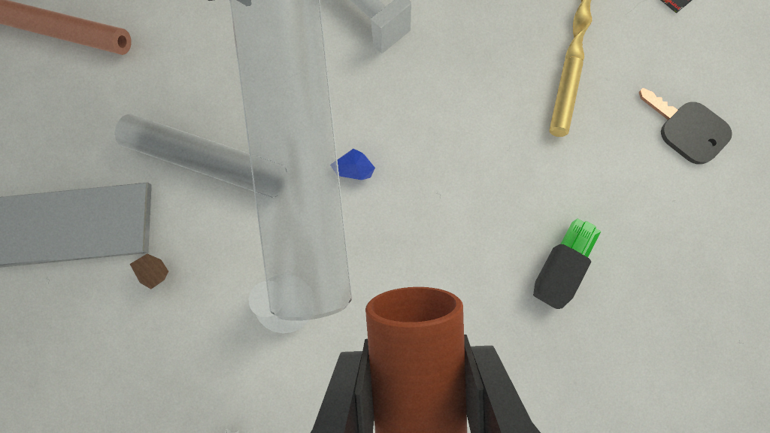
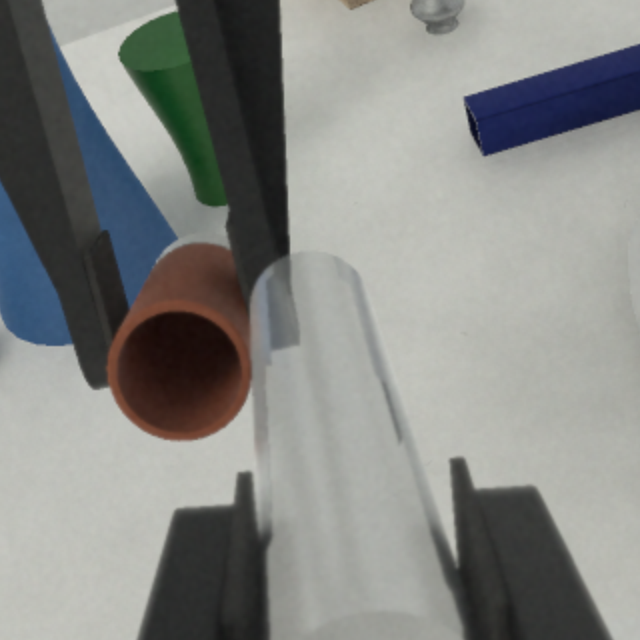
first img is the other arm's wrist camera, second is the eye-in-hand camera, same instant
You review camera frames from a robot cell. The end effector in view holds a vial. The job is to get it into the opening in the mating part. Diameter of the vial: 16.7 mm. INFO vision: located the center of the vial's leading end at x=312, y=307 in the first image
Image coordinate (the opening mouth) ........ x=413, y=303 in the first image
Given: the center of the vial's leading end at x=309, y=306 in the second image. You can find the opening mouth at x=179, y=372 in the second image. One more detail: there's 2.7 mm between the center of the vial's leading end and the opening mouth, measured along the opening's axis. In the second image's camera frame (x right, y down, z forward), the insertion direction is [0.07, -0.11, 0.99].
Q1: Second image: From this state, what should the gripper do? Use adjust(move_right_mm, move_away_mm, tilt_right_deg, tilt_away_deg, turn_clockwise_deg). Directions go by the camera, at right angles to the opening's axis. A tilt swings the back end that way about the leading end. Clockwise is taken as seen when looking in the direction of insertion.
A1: adjust(-16.6, 13.9, -4, -4, 0)
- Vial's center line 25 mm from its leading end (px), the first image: x=297, y=185
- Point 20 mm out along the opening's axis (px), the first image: x=408, y=213
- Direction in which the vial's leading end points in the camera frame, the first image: [0.10, 0.99, 0.10]
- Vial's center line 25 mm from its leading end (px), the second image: x=322, y=379
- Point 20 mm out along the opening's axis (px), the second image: x=162, y=423
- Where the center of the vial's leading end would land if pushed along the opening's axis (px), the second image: x=309, y=300
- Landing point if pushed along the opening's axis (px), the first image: x=313, y=320
